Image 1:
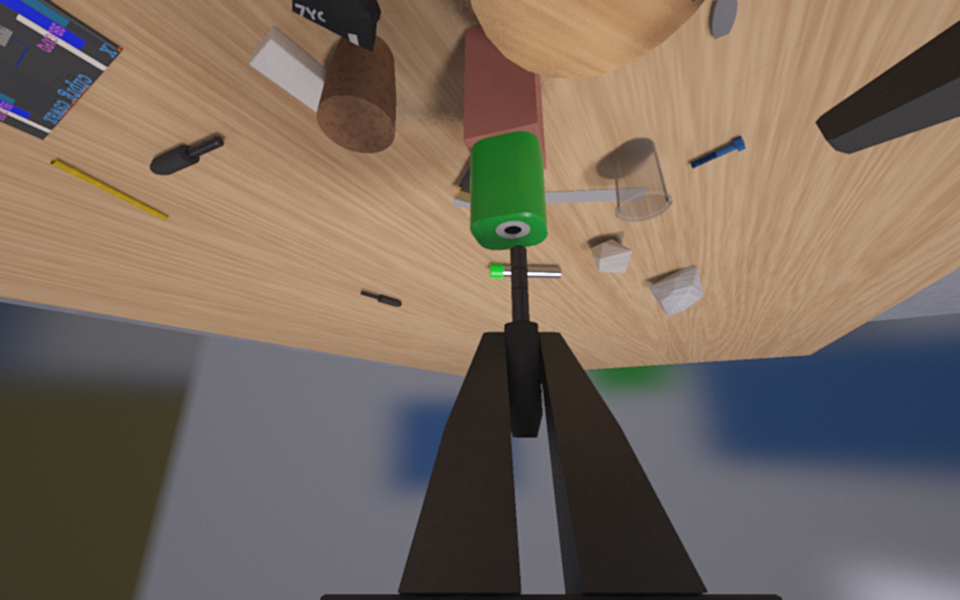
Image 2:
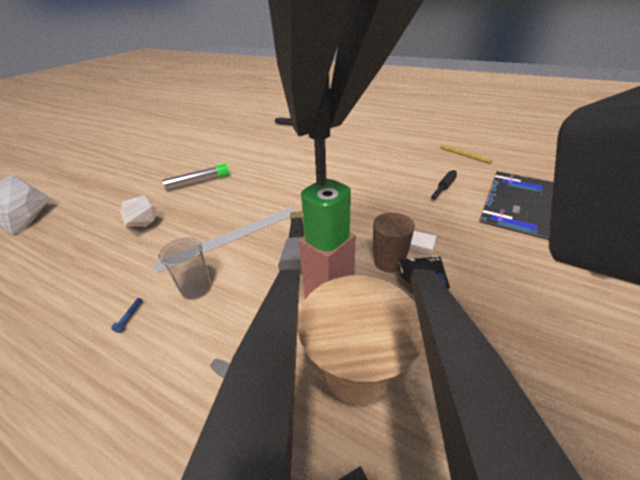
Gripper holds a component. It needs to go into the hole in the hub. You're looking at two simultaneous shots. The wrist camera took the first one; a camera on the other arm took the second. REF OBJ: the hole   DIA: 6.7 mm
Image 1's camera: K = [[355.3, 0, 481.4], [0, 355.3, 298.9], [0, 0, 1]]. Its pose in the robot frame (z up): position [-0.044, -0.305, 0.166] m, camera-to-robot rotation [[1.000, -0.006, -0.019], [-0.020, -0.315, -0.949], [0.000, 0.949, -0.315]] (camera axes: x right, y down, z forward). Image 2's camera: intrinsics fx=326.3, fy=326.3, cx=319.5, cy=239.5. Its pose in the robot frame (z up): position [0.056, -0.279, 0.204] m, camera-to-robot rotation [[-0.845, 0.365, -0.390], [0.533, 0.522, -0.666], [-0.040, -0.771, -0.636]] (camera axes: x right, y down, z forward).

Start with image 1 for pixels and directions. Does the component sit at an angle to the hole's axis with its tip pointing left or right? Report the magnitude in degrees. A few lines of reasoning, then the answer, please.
Tip at (518, 247)
50 mm back along its center line: (523, 383)
If it were straight, that would be at (523, 383)
The difference has a component of 0.0 px left
At about 3.03 px/mm, that's 0.0 / 3.03 = 0.0 mm
Its tail end leans asin(0.0 / 50) = 0° that way
Answer: 0 degrees

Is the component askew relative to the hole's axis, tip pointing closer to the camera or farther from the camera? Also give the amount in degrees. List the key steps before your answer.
If it were straight, the component would be seen about 63° from end-on
It's seen about 63° from end-on
Its tail end leans 63 - 63 = 0°
Answer: 0 degrees

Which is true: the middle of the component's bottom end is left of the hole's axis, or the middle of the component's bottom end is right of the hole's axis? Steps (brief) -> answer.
Tip at (518, 247), hole at (512, 230)
Gap along the axis ≈ 5.6 mm
Pushed straight in, it lands at (517, 234)
Its miss has a component of 4.7 px right
Scale that way ≈ 2.66 px/mm
Offset = 4.7 / 2.66 = 1.8 mm
Answer: Right

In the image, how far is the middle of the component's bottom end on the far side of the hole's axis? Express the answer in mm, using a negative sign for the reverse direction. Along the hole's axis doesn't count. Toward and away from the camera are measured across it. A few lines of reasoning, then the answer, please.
Image 1: tip at (518, 247), hole at (512, 230)
Image 2: tip at (321, 184), hole at (327, 193)
Let g be the gap along the axis, d the offset away from image 1's camera, and s the offset to the right in image 1
s ≈ 1.8 mm
In image 1 it looks 6.6 mm out along the axis: 0.87 g + 0.49 d = 6.6
In image 2 it looks -3.5 mm across the axis (right is positive): -0.61 d - 0.8 s = -3.5
Solving: g = 5.7 mm, d = 3.4 mm
Answer: +3.4
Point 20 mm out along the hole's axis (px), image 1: (514, 280)
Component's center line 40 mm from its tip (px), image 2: (318, 116)
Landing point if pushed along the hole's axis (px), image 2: (321, 192)
